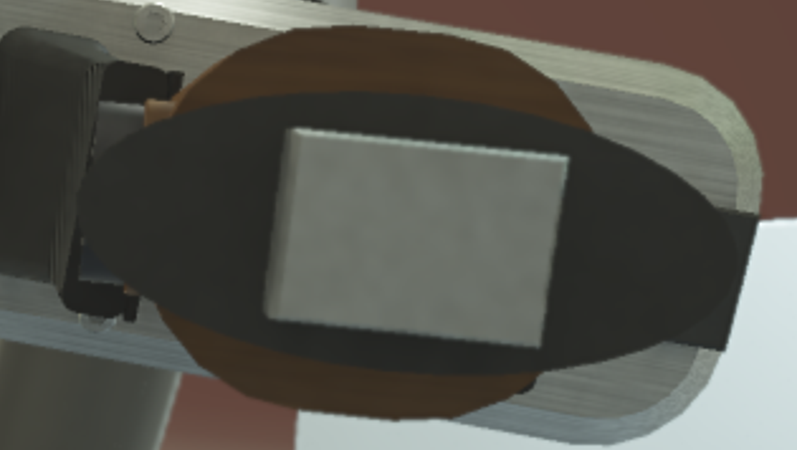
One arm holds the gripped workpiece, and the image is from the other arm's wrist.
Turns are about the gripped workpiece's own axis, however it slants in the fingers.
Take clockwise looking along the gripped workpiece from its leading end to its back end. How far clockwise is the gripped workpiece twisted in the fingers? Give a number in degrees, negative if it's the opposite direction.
-4.3

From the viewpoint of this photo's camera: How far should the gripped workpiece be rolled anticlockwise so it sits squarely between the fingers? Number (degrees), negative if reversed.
-4.3

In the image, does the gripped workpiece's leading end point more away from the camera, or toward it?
toward
